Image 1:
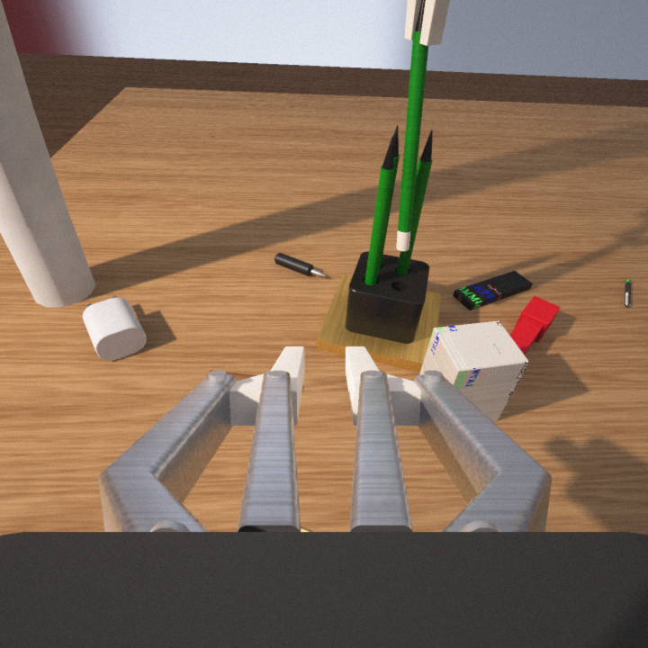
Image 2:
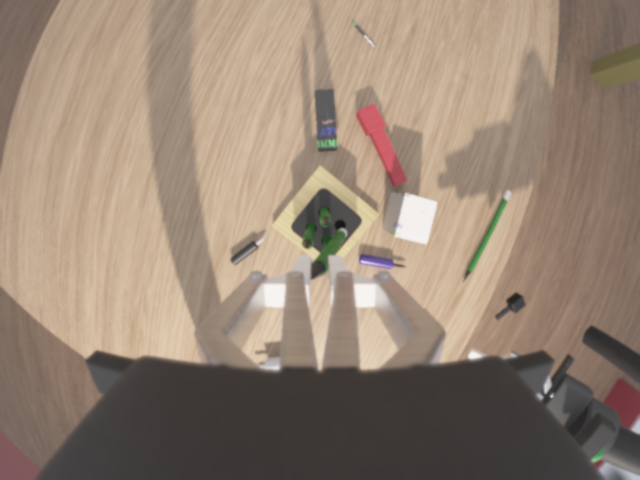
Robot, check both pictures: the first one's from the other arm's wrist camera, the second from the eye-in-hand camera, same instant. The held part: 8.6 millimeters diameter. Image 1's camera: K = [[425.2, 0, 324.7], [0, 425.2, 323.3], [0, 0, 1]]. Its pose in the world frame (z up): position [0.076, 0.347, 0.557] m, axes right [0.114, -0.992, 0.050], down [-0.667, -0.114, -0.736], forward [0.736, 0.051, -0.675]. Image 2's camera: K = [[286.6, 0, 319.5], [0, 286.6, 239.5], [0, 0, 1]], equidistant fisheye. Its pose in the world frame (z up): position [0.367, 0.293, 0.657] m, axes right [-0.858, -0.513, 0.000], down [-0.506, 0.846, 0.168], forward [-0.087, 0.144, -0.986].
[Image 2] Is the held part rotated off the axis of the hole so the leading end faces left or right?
right
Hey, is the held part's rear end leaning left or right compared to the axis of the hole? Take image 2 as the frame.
left
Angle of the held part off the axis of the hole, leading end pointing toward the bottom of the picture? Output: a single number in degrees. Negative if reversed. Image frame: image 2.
0
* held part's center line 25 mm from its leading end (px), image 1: [405, 214]
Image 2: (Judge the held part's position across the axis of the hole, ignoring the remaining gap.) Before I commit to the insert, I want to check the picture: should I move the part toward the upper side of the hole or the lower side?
Move it toward the upper side in the picture.
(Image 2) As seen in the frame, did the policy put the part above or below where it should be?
Below
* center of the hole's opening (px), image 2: [340, 225]
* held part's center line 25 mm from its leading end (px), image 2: [339, 237]
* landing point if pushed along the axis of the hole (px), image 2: [339, 228]
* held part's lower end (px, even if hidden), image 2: [342, 233]
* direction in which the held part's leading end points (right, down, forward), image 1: [0.02, 0.83, 0.55]
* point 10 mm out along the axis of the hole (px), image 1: [401, 275]
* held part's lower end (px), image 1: [402, 249]
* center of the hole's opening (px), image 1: [398, 286]
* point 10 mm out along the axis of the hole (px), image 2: [340, 226]
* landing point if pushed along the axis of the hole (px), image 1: [394, 287]
